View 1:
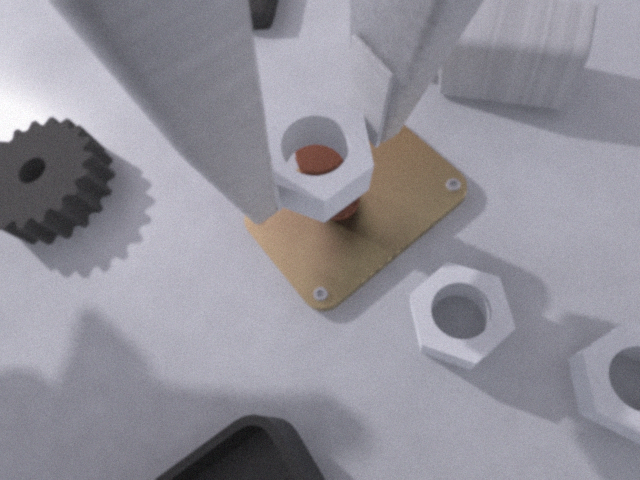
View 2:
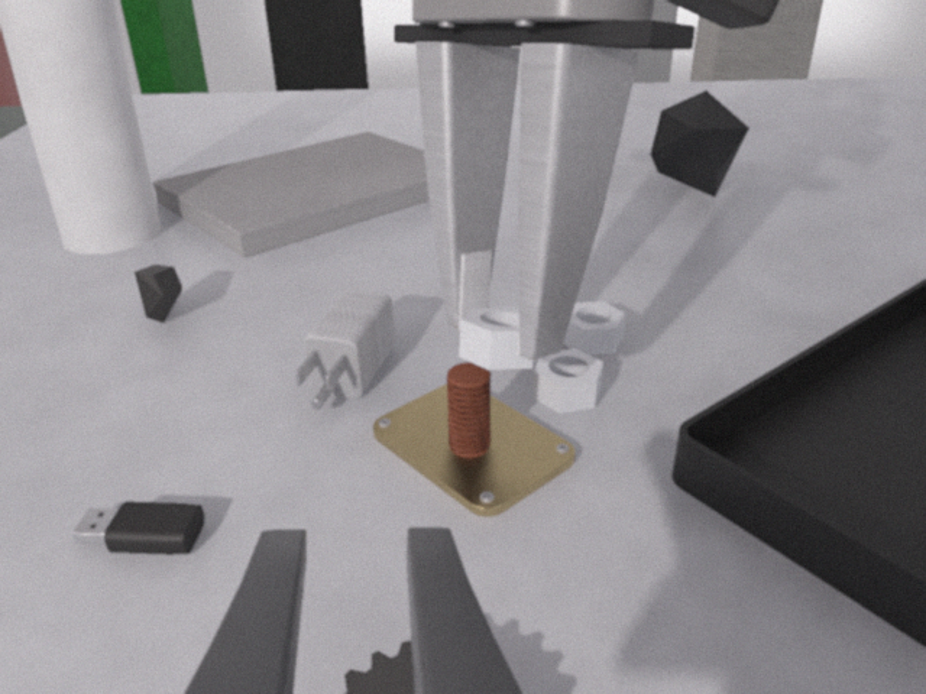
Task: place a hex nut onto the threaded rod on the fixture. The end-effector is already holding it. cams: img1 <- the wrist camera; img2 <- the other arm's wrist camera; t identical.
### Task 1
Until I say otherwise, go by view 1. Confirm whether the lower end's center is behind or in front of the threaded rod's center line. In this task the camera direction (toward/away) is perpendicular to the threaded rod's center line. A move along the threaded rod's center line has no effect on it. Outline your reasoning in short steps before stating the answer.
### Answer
View 1: lower end at (315, 171), threaded rod at (320, 149)
View 2: lower end at (500, 356), threaded rod at (468, 373)
Let g be the gap along the axis, d the offset away from view 1's camera, and s the offset to the right in view 1
s ≈ -3.3 mm
In view 1 it looks -5.1 mm out along the axis: 0.58 g + 0.81 d + 0.02 s = -5.1
In view 2 it looks 5.8 mm out along the axis: 0.84 g - 0.19 d + 0.51 s = 5.8
Solving: g = 6.5 mm, d = -10.8 mm
Final answer: In front

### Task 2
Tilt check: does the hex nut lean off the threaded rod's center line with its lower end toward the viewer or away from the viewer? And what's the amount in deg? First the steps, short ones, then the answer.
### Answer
Lower end at (315, 171)
10 mm back along its center line: (315, 152)
If it were straight, that would be at (307, 150)
The difference has a component of 4.2 px toward the viewer
At about 3.36 px/mm, that's 4.2 / 3.36 = 1.2 mm
Its back end leans asin(1.2 / 10) = 7° that way, so its lower end points away from the viewer
Final answer: Away, 7°

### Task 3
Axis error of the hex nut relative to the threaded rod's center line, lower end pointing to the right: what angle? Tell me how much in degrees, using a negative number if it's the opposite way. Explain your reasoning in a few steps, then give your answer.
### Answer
Lower end at (315, 171)
10 mm back along its center line: (315, 152)
If it were straight, that would be at (307, 150)
The difference has a component of 6.3 px to the right
At about 4.08 px/mm, that's 6.3 / 4.08 = 1.5 mm
Its back end leans asin(1.5 / 10) = 9° that way, so its lower end points to the left
Final answer: -9

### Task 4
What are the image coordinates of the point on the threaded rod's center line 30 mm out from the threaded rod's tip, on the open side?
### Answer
(295, 75)

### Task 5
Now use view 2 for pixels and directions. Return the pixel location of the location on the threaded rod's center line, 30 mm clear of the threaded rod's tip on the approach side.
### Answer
(467, 296)

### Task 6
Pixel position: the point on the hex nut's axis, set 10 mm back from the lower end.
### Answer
(502, 328)

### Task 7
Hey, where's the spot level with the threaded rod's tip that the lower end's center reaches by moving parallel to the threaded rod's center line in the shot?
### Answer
(500, 371)

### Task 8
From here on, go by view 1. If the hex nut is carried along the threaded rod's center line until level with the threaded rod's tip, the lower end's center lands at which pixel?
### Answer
(320, 183)

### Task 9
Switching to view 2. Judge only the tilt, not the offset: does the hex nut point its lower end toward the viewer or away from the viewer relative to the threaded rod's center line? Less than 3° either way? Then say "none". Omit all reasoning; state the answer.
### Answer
Toward

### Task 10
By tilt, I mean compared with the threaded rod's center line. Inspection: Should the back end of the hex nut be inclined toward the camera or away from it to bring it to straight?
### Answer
The back end should be inclined 11° toward the camera.

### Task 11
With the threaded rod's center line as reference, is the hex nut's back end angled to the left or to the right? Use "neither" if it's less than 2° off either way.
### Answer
Right

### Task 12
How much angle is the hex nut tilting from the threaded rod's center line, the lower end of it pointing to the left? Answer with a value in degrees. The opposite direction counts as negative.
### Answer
+3
